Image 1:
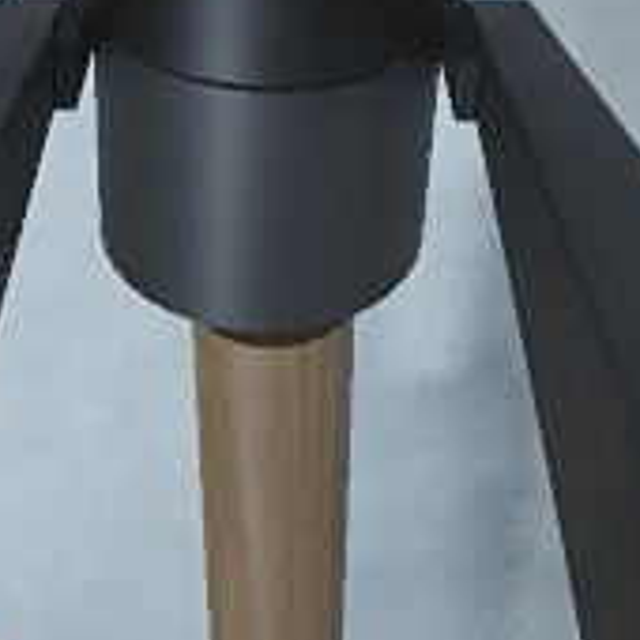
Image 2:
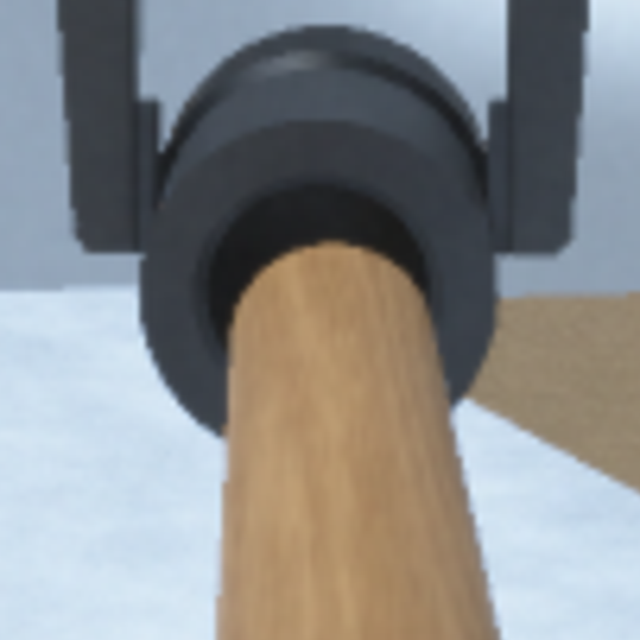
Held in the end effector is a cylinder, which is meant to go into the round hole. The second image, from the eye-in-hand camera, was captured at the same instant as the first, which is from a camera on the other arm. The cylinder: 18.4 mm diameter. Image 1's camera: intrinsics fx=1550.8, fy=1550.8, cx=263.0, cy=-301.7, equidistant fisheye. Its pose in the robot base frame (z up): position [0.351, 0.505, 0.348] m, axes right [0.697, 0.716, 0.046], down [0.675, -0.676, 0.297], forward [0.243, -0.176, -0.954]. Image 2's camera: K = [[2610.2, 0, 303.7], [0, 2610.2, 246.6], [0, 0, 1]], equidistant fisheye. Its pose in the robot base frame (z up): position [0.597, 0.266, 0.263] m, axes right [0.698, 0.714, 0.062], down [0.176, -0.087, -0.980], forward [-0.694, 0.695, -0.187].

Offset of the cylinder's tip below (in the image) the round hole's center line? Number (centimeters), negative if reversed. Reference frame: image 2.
0.14

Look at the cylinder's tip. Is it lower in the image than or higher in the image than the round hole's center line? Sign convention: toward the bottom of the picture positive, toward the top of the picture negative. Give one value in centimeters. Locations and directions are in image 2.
0.14

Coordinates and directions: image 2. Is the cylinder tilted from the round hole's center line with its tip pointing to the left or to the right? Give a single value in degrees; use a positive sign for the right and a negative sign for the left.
-2.1

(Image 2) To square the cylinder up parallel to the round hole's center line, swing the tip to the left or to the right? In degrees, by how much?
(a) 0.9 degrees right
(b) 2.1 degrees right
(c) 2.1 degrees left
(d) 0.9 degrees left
b
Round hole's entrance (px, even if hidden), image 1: [261, 223]
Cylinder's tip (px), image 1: [272, 292]
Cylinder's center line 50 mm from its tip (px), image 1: [275, 563]
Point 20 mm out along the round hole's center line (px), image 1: [257, 355]
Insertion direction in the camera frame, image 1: [0.03, -0.94, -0.34]
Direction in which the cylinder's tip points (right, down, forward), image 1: [-0.01, -0.94, -0.34]
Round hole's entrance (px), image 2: [318, 296]
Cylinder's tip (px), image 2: [332, 342]
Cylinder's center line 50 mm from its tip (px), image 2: [347, 528]
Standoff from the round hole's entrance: 1.13 cm
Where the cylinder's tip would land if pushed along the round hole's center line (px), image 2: [333, 310]
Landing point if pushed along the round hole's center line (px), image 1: [275, 215]

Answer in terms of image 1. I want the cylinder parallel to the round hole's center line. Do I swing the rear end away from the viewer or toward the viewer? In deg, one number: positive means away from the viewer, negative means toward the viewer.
0.0
